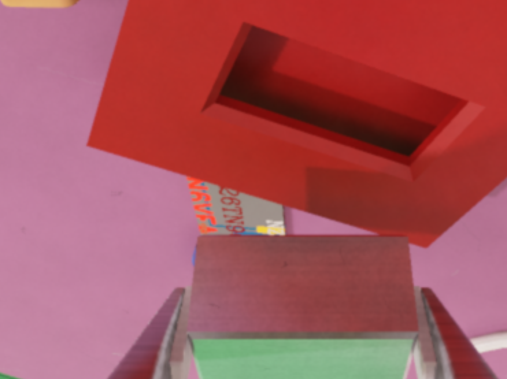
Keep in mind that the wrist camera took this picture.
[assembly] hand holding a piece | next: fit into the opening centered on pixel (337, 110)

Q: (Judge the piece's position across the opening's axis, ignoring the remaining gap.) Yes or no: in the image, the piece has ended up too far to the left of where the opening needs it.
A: Yes

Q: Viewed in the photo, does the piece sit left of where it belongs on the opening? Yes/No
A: Yes

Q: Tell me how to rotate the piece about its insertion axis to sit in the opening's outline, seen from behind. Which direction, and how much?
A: Clockwise, 21 degrees

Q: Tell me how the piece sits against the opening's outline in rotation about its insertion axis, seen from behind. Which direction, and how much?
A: Counterclockwise, 21 degrees

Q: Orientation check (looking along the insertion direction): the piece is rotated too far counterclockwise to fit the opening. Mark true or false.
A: True

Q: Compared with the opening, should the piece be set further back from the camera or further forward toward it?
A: Further forward

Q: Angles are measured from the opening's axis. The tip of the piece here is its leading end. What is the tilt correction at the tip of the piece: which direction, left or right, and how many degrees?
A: Right, 6°

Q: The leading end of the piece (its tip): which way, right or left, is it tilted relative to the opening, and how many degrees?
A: Left, 6°
